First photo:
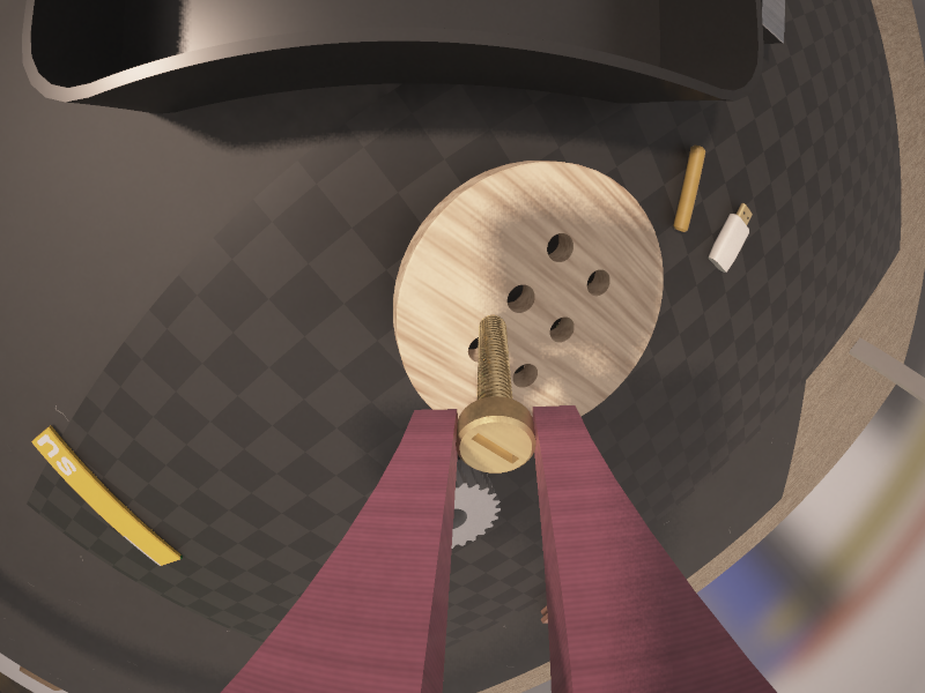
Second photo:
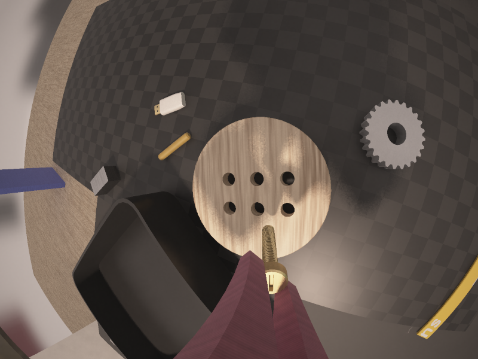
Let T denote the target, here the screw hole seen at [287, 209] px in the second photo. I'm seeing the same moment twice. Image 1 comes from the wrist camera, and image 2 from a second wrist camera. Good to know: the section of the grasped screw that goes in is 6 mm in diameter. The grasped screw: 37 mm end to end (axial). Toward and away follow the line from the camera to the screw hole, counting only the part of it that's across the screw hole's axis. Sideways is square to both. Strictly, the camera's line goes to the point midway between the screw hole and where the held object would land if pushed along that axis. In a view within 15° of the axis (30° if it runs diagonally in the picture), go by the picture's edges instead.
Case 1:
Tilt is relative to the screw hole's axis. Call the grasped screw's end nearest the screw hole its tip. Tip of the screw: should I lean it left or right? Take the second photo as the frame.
Right.
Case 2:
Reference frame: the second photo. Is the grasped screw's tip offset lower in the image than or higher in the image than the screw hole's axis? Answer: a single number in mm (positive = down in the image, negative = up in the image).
8.1
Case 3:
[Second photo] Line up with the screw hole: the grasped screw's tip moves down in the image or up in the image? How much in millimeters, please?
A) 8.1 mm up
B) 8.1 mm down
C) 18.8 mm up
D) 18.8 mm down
A
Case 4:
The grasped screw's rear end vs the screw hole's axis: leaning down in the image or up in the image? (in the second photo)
down
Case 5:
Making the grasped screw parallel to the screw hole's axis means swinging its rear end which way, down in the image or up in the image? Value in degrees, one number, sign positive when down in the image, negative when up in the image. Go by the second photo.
-12
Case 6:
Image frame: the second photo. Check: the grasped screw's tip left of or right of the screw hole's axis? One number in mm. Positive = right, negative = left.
-7.6
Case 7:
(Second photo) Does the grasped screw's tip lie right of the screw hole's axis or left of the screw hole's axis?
left
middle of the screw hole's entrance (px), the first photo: [482, 349]
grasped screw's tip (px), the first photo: [492, 326]
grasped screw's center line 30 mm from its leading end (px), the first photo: [495, 417]
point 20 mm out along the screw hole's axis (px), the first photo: [511, 391]
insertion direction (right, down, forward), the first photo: [-0.27, -0.44, 0.86]
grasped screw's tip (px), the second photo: [268, 230]
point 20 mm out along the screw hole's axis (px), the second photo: [281, 219]
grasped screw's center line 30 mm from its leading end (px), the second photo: [270, 270]
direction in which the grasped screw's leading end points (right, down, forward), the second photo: [0.09, -0.27, 0.96]
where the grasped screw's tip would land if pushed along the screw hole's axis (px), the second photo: [272, 224]
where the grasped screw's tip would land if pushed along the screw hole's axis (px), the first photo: [477, 308]
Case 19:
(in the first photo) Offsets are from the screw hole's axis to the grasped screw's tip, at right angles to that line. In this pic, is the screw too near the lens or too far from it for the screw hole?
Too near
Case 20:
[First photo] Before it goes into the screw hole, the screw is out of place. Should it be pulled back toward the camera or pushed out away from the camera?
Pushed out
